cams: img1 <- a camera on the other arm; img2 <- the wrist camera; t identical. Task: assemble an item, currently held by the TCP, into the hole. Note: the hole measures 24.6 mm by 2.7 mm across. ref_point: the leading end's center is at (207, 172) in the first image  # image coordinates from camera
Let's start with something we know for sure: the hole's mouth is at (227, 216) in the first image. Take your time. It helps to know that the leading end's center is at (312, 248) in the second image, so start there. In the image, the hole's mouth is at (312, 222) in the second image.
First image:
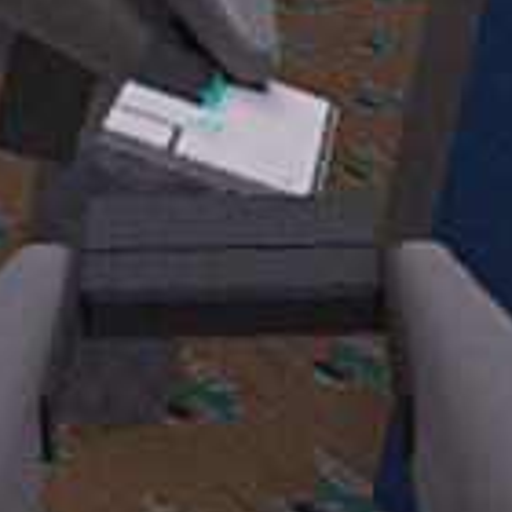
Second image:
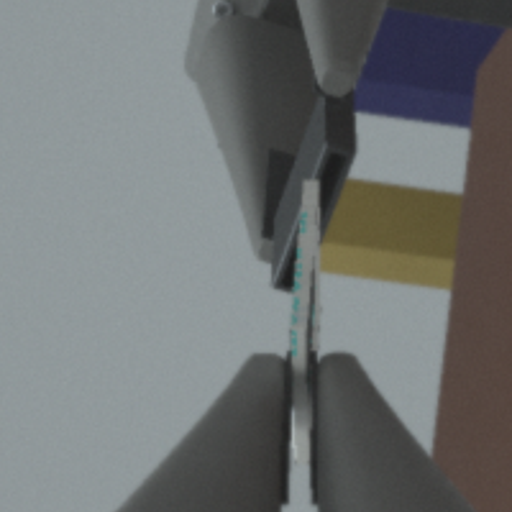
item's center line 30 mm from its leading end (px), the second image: (301, 390)
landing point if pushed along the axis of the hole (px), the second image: (312, 211)
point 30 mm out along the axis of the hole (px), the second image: (312, 330)
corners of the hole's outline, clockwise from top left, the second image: (330, 151), (347, 156), (296, 289), (280, 285)
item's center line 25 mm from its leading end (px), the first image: (235, 97)
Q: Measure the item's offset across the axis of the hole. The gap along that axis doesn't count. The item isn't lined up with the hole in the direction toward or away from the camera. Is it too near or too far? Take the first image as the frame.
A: Too near
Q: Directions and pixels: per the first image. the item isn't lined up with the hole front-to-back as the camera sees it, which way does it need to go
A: back, away from the camera
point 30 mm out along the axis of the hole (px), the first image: (222, 120)
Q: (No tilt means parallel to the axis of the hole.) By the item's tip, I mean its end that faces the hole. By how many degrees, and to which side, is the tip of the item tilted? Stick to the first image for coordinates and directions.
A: 8° to the left
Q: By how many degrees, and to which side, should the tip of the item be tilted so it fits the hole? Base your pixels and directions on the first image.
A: 8° to the right
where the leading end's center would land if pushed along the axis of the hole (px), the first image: (208, 211)
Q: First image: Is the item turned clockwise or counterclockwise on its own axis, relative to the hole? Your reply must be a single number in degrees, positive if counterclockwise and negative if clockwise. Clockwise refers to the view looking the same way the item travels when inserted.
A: 19
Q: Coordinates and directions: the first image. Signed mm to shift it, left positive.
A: -2 mm
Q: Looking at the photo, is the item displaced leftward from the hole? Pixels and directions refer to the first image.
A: Yes
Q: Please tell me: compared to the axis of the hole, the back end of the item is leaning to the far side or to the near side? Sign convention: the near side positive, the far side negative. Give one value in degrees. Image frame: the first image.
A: 0
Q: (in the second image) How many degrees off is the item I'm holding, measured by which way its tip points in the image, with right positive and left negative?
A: 3°
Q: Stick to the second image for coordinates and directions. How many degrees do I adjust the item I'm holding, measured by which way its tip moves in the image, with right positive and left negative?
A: -3°
